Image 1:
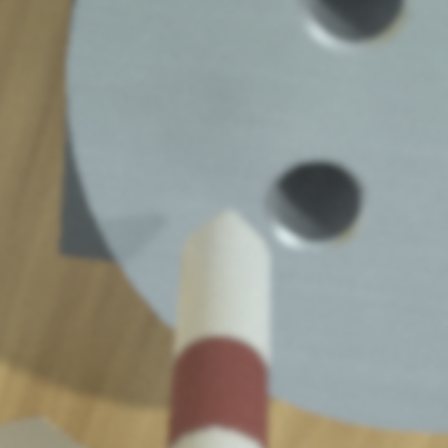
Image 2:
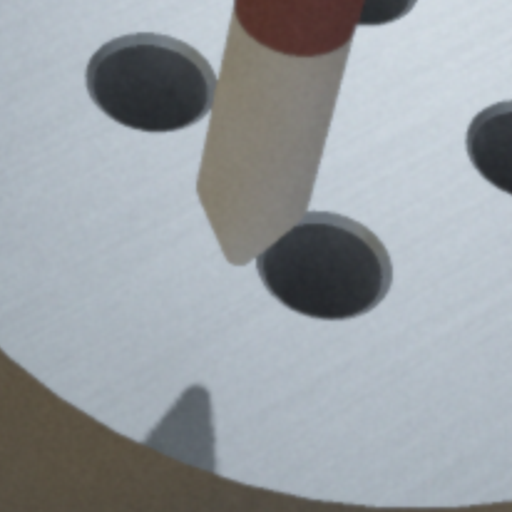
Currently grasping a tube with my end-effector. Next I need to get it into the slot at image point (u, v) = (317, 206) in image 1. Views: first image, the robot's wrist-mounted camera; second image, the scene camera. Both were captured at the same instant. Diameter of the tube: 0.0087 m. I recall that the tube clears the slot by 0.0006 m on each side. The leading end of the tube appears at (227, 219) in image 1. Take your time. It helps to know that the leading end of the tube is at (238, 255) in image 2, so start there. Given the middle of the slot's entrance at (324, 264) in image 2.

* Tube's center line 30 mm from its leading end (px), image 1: (219, 392)
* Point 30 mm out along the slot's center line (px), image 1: (319, 369)
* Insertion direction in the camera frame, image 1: [-0.01, -0.69, 0.72]
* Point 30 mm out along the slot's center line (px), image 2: (393, 11)
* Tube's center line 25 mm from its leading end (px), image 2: (290, 34)
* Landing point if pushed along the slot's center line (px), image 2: (226, 308)
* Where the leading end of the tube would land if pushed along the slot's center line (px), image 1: (229, 185)
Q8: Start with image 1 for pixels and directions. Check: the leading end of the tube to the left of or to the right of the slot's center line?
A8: Left
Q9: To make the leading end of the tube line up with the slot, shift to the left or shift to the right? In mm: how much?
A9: Right, 9.5 mm
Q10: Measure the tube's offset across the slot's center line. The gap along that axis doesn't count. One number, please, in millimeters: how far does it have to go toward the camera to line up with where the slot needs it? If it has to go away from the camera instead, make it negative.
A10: -2.1 mm
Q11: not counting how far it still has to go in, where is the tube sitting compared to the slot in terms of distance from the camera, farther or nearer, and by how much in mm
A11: nearer, 2.1 mm
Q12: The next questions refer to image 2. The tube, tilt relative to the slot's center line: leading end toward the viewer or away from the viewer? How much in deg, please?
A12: Toward, 0.7 degrees
